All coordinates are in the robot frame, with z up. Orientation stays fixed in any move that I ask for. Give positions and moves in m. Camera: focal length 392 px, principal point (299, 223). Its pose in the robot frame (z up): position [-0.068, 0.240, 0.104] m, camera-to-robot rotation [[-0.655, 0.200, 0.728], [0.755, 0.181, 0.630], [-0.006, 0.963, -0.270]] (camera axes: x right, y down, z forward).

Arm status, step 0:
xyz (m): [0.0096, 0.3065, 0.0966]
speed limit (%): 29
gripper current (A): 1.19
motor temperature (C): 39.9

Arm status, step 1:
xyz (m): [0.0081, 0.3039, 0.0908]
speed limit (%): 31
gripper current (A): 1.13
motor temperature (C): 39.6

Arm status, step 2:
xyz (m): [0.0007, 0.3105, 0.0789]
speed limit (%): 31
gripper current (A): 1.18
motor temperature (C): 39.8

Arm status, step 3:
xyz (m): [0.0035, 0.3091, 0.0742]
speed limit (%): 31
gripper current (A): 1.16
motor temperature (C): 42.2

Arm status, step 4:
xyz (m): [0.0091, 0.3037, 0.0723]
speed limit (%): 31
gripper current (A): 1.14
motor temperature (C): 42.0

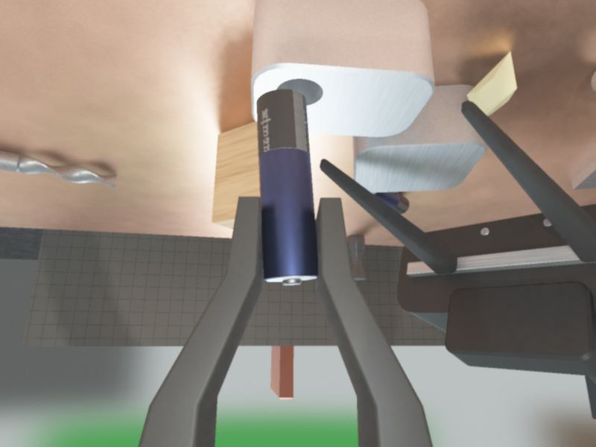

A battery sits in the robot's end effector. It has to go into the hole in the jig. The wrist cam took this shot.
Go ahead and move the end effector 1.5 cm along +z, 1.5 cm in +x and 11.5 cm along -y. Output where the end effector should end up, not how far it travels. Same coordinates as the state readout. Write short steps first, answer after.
Now at [0.0091, 0.3037, 0.0723]
Move by [0.0150, -0.1150, 0.0150]
x: 0.0091 + 0.0150 = 0.0241
y: 0.3037 - 0.1150 = 0.1887
z: 0.0723 + 0.0150 = 0.0873
Answer: [0.0241, 0.1887, 0.0873]
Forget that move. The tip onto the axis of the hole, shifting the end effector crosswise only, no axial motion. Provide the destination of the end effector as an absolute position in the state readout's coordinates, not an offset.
[0.0152, 0.3157, 0.0723]
